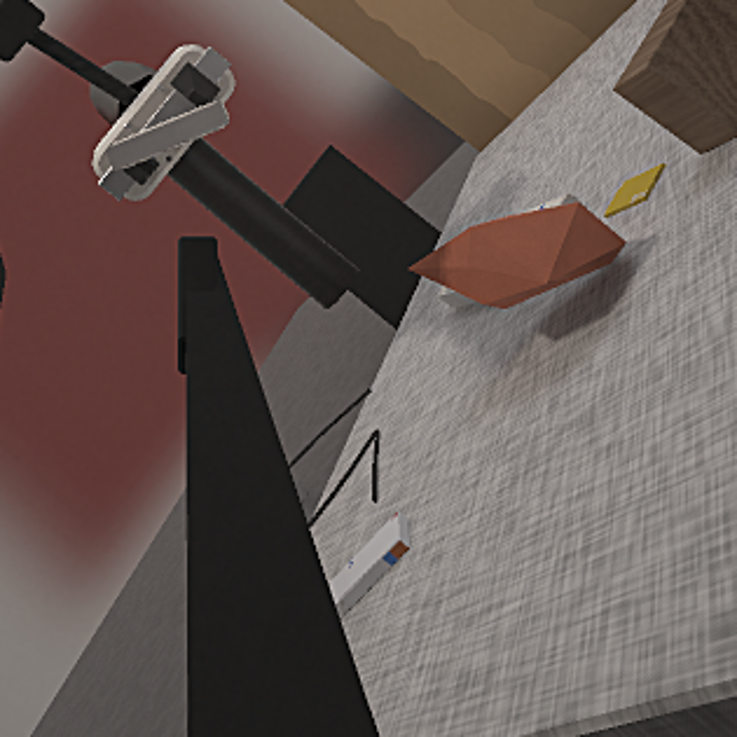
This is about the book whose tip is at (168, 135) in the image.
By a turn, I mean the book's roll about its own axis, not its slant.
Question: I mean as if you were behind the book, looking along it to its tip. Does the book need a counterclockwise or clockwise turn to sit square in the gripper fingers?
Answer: clockwise
